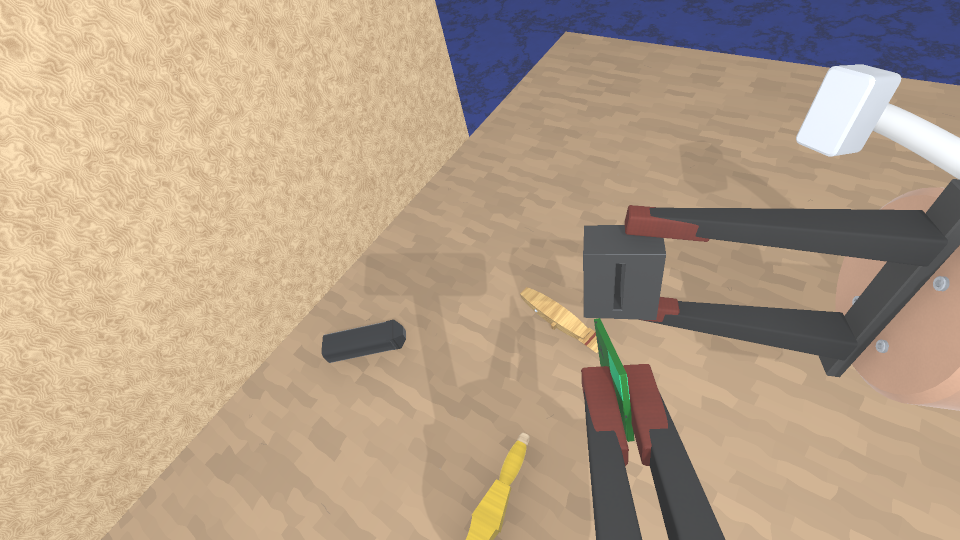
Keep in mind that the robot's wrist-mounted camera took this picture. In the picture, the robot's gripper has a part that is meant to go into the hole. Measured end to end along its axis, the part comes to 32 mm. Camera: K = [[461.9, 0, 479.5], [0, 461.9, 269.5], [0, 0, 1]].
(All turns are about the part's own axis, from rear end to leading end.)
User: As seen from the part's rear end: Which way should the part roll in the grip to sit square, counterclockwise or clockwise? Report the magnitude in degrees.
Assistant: clockwise, 4.9 degrees

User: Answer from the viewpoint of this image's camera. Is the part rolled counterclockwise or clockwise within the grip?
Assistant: counterclockwise
